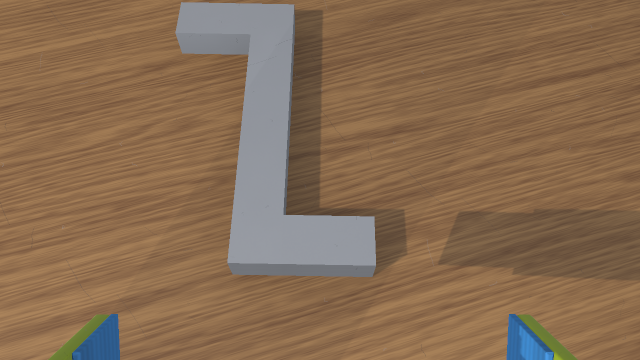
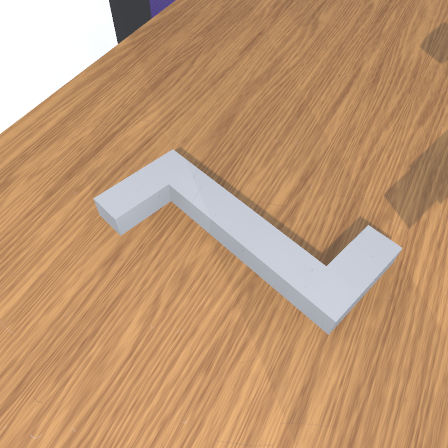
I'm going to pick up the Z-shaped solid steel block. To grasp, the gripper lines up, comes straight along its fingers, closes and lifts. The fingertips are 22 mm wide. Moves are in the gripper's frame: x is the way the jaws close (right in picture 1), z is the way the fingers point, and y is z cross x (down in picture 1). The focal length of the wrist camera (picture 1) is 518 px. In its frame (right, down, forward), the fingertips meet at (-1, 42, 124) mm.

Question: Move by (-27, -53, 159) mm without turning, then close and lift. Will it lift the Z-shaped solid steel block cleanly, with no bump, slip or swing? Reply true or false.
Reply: true

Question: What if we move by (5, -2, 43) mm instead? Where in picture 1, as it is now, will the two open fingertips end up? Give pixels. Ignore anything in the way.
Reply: (185, 288) and (472, 288)

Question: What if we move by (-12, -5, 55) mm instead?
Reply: (145, 267) and (414, 268)

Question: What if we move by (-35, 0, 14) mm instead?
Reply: (8, 332) and (356, 332)

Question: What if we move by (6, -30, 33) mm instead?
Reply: (177, 207) and (490, 207)
